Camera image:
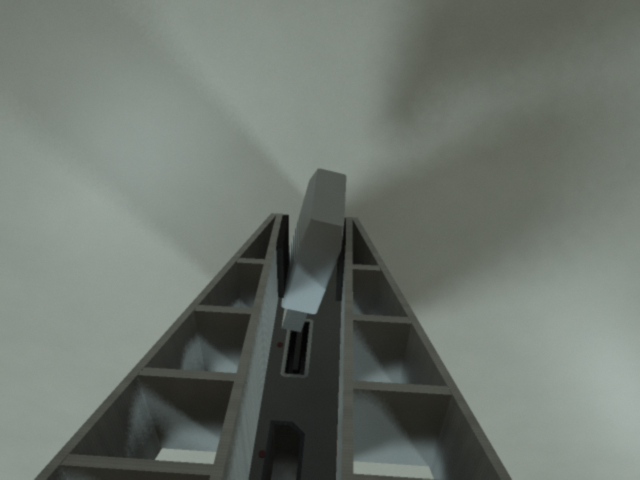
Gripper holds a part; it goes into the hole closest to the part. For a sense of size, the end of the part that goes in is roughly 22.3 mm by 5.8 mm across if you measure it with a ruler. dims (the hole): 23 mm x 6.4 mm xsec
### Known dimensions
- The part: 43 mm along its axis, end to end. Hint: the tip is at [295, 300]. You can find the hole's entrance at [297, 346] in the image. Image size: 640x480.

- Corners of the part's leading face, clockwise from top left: [290, 272], [307, 276], [300, 332], [281, 328]
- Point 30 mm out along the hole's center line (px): [297, 279]
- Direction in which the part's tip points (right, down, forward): [-0.24, 0.70, 0.68]
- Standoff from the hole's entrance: 21.7 mm
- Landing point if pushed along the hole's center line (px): [295, 347]
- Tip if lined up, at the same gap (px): [297, 299]
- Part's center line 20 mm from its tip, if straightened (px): [294, 250]

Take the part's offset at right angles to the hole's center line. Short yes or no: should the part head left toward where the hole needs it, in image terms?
No

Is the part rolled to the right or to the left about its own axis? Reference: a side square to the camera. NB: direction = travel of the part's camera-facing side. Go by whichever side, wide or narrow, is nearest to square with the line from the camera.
Right

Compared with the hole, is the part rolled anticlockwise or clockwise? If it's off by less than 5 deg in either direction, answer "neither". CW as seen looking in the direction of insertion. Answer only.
neither

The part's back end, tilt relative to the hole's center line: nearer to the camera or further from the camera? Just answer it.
Nearer

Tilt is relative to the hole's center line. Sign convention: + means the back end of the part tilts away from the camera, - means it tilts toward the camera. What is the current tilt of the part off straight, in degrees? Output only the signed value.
-8
